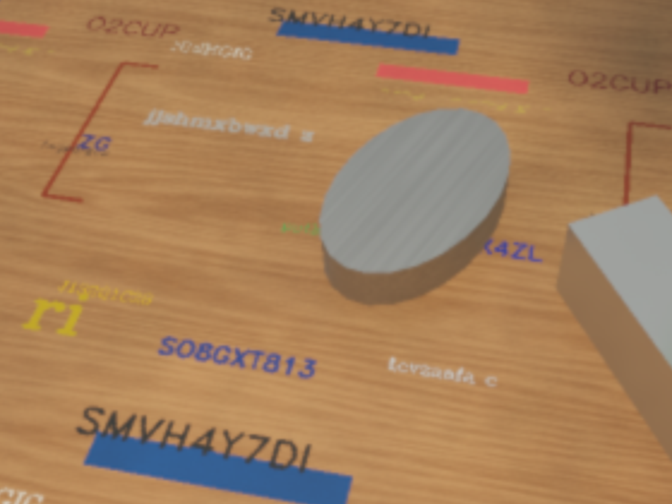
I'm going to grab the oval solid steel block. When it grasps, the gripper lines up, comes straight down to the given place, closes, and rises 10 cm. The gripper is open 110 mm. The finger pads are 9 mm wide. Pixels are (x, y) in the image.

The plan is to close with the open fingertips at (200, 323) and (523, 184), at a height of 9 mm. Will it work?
No
